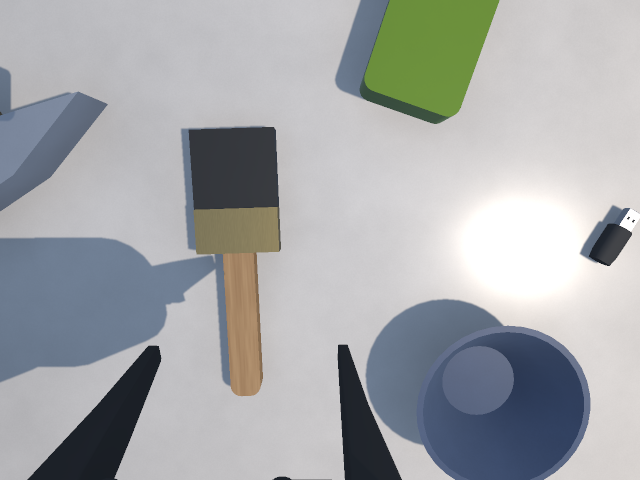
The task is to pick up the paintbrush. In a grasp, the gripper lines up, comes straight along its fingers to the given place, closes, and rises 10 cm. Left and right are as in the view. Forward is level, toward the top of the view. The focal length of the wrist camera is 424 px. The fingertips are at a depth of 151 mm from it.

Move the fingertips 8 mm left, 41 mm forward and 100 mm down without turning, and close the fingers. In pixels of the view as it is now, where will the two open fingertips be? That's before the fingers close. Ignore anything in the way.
[205, 218] and [314, 218]

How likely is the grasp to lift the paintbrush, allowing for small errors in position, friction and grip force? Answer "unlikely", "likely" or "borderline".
unlikely

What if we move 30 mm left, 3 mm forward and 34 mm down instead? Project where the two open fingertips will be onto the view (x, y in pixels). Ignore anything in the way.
[117, 315] and [263, 315]

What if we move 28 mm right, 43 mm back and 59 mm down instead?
[261, 389] and [386, 388]

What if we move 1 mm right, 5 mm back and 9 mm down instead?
[173, 355] and [340, 354]

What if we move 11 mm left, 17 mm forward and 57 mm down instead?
[178, 274] and [308, 274]

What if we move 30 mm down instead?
[186, 325] and [334, 324]

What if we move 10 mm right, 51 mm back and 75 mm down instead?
[233, 390] and [349, 390]

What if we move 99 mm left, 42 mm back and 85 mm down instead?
[42, 368] and [154, 367]

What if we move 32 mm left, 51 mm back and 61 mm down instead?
[144, 403] and [267, 402]
